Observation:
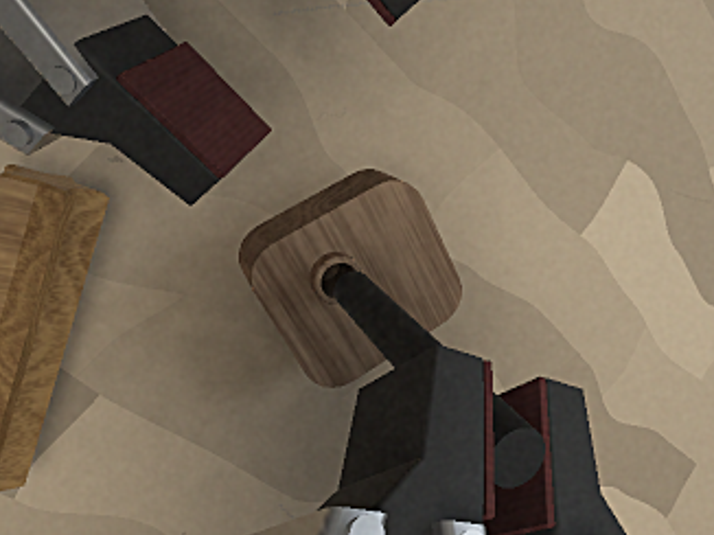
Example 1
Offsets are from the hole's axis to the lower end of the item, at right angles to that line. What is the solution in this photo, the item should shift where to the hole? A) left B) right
A
